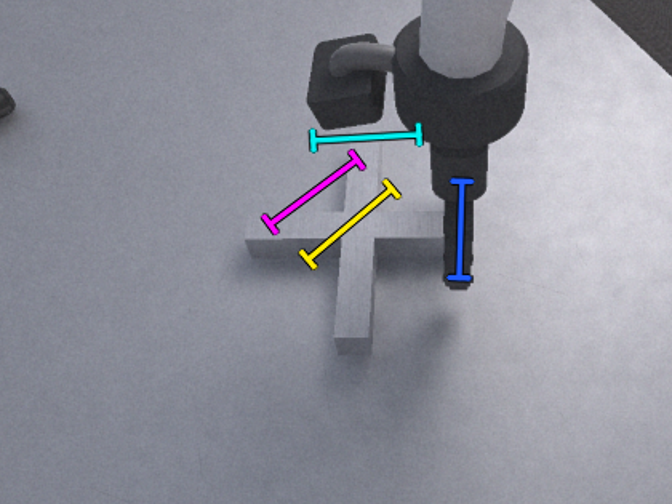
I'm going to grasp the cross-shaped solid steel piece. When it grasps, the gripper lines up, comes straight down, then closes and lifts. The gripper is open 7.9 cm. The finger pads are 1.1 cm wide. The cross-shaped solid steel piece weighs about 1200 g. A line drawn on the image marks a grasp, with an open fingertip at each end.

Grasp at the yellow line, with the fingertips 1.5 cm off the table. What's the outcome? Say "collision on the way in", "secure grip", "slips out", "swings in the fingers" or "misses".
secure grip
